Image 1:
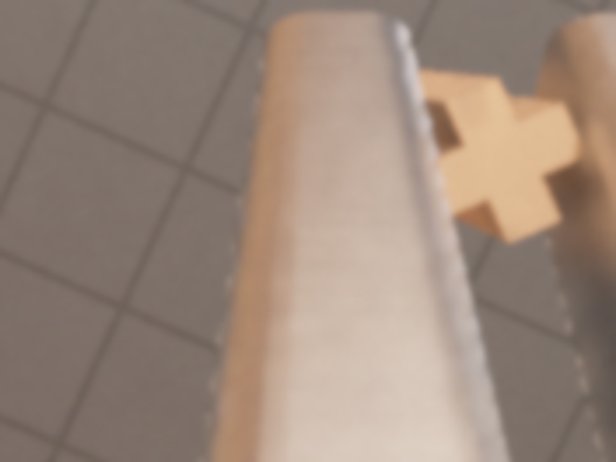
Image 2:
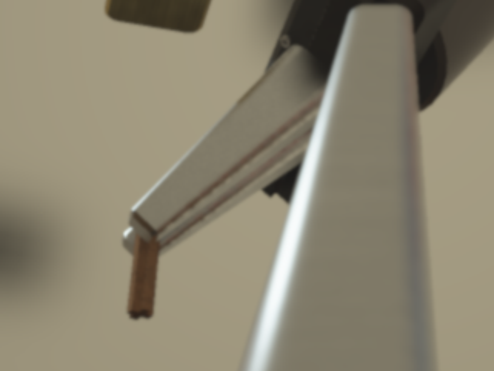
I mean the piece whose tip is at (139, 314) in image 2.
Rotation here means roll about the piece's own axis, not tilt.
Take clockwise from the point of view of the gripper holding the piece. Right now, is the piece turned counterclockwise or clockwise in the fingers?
Counterclockwise

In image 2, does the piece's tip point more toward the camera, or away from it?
Toward

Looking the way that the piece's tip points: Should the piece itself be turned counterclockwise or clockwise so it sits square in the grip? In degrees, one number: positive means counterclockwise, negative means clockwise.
-24

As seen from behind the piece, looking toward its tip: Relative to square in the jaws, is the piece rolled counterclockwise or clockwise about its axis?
Counterclockwise

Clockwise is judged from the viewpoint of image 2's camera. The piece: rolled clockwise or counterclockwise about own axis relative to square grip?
Clockwise
